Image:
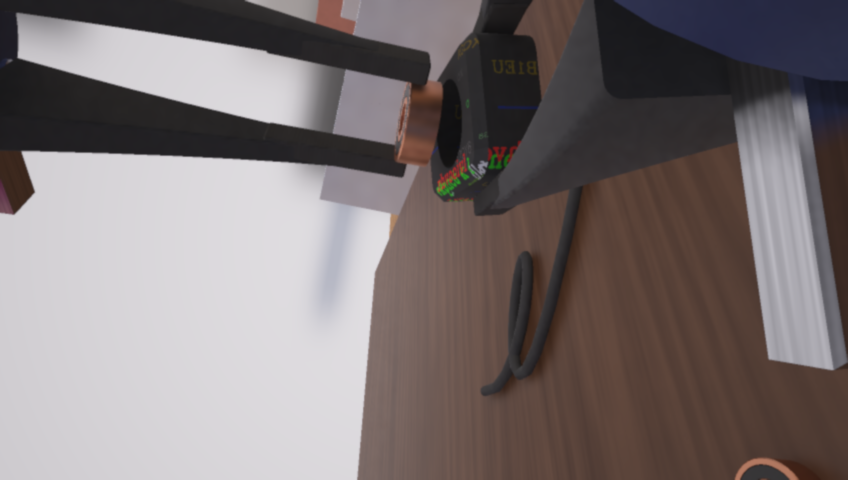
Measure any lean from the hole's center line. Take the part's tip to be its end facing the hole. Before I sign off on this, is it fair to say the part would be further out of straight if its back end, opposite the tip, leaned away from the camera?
Yes

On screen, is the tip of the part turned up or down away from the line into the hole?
down
